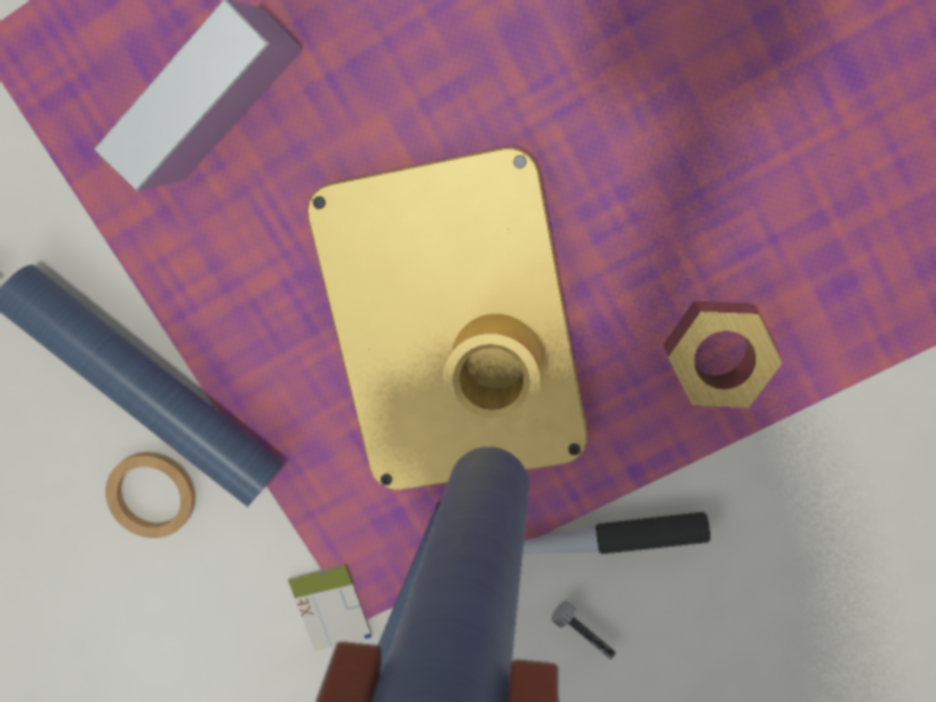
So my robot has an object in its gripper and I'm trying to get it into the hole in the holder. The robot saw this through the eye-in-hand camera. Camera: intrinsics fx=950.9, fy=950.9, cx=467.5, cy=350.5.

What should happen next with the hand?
Tilt the object's rear end 3.1° away from the camera, pivoting on its tip. Shift the object 4.9 mm left and 5.8 mm towards the camera. Then guide it straight in.
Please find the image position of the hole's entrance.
(491, 381)
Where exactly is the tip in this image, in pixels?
(489, 484)
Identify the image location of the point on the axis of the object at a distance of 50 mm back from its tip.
(470, 570)
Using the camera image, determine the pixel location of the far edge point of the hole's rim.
(485, 411)
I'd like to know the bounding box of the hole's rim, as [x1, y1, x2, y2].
[458, 350, 523, 412]
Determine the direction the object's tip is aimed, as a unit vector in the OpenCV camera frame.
[0.10, -0.21, 0.97]
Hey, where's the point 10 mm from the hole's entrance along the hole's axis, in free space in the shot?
(489, 390)
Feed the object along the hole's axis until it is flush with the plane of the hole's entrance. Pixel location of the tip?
(503, 401)
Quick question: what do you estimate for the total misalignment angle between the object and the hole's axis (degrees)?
3.3°
